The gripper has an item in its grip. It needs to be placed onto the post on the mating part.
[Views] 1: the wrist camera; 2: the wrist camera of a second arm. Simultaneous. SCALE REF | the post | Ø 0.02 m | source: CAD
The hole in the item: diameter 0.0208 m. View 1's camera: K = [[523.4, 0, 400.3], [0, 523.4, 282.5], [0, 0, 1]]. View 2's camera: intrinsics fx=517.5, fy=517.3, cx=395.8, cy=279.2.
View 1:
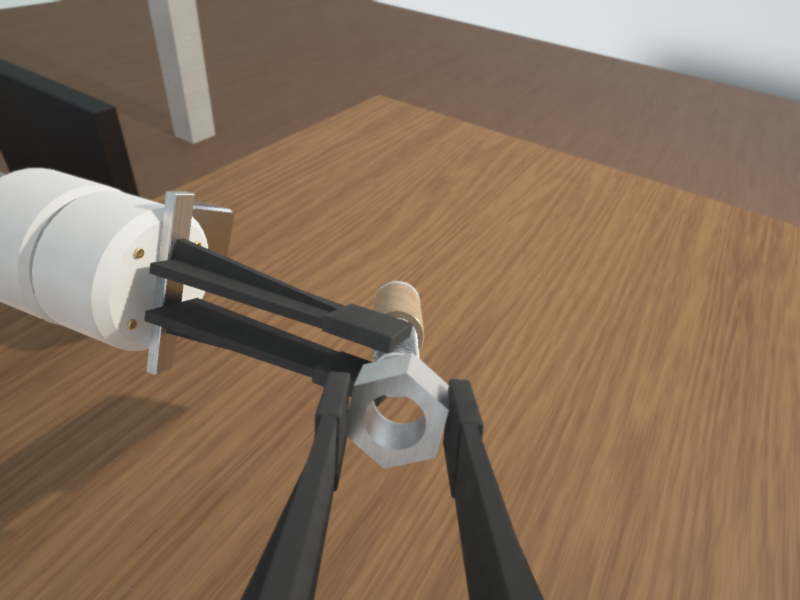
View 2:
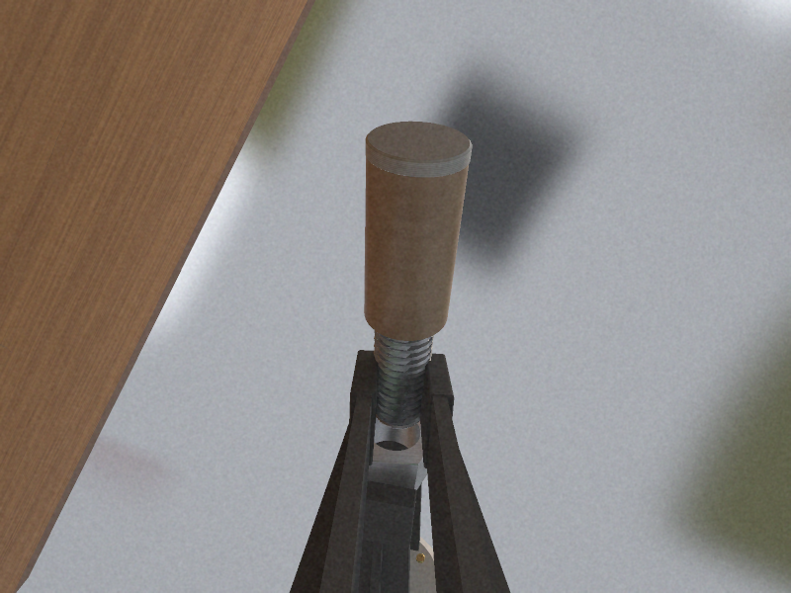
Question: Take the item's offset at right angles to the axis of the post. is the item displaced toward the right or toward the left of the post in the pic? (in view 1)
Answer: toward the right

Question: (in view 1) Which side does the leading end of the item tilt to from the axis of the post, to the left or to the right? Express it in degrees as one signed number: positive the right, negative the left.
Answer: 7

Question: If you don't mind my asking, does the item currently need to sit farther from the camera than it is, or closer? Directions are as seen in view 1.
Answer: closer

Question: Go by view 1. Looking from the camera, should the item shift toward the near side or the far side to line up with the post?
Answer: Near side

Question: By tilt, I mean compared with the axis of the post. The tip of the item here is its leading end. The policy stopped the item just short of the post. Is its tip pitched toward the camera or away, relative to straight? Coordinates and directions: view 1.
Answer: Its tip is pitched toward the camera.

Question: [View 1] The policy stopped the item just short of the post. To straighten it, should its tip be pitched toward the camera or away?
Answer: Its tip should be pitched away from the camera.
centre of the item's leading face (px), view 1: (401, 397)
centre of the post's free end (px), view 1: (396, 376)
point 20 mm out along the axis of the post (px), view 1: (395, 399)
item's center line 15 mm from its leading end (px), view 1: (395, 419)
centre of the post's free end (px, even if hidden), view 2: (398, 408)
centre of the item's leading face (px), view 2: (394, 430)
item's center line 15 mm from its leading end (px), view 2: (390, 456)
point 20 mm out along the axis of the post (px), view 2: (396, 441)
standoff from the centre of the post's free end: 15.7 mm
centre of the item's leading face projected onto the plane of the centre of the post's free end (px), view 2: (396, 403)
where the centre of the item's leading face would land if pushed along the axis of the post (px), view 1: (401, 379)
